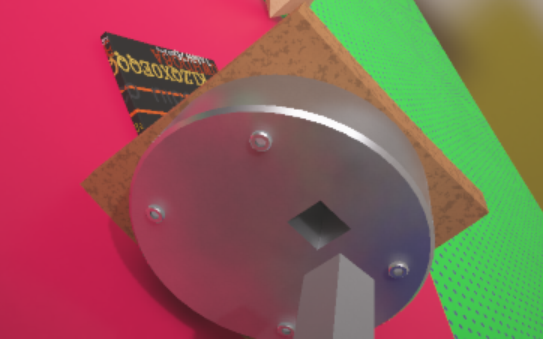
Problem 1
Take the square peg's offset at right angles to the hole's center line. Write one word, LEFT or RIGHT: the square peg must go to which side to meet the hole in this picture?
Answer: LEFT
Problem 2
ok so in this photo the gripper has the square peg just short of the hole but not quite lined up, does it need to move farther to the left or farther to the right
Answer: farther to the left
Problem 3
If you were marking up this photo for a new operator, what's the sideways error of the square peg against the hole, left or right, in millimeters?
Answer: Right, 5.6 mm
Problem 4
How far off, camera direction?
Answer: 5.1 mm too close to the camera.
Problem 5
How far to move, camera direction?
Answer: 5.1 mm away from the camera.
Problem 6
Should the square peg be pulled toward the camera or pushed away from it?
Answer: pushed
